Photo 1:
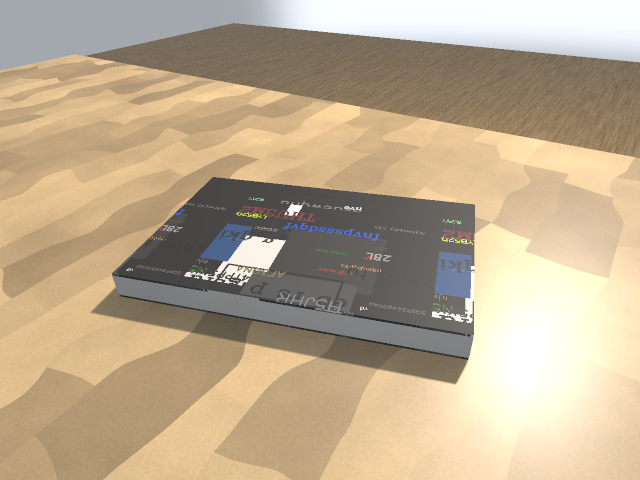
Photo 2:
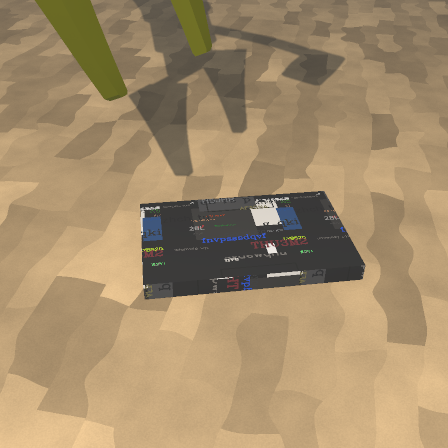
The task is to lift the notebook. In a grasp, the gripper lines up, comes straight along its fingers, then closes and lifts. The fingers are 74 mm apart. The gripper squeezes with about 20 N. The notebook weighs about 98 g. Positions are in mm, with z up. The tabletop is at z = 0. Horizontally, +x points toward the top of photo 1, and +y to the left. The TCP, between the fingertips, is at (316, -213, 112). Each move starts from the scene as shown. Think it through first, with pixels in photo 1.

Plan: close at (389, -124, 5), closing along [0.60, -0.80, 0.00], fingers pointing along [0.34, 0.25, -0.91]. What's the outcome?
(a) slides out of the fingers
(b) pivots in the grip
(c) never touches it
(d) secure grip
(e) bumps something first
Open fingertips: (142, 220) and (276, 175)
Their height above the table: 5 mm
Way in: clear.
The fingers overlap it by 9 mm from their tips.
They meet a corner or a slope.
That's too steep for friction to hold.
Answer: a

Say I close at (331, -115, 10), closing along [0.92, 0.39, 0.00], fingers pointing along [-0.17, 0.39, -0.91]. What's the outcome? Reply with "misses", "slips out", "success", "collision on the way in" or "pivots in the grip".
Open fingertips: (153, 213) and (178, 313)
Their height above the table: 10 mm
Way in: clear.
The fingers overlap it by 4 mm from their tips.
They meet a corner or a slope.
That's too steep for friction to hold.
Answer: slips out
